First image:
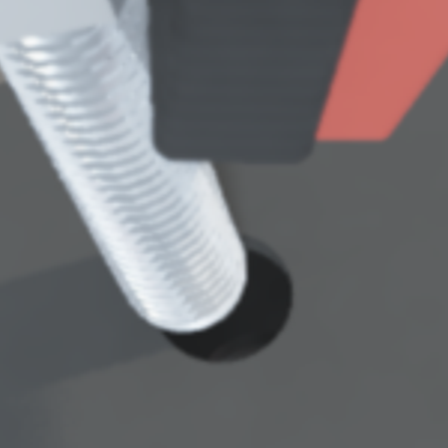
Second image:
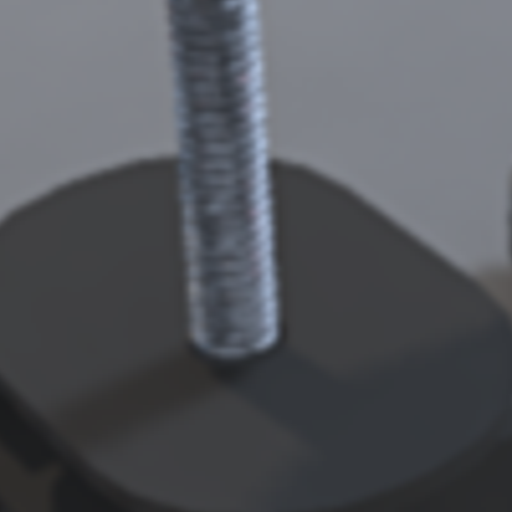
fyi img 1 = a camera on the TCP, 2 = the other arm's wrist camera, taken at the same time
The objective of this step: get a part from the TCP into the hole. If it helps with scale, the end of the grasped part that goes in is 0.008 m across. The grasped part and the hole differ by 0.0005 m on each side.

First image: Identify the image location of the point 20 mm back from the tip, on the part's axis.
[126, 147]

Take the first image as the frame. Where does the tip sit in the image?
[185, 274]

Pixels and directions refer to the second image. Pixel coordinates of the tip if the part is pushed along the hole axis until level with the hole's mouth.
[237, 351]

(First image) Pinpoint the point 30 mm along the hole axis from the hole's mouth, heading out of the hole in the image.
[133, 67]

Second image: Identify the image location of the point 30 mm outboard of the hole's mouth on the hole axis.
[199, 55]

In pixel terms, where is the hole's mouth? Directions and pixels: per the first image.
[222, 296]

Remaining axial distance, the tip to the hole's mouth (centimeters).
0.2 cm

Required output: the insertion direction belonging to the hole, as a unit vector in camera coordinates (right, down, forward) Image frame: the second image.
[0.10, 0.90, 0.43]

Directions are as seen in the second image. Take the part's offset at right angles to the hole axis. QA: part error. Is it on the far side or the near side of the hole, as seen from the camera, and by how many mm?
Near side, 2 mm

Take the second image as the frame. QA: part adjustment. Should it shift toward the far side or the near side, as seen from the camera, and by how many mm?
Far side, 2 mm

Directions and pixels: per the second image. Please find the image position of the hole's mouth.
[236, 337]

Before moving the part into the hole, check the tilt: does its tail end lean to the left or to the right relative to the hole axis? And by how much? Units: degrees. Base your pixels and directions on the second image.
3° right

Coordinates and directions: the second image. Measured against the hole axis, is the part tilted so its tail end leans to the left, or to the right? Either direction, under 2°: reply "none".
right

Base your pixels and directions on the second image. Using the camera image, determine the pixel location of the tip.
[234, 334]

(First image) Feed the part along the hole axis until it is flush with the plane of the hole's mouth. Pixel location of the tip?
[190, 286]

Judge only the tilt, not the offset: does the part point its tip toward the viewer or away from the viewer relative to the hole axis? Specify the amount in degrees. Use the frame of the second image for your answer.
1° toward
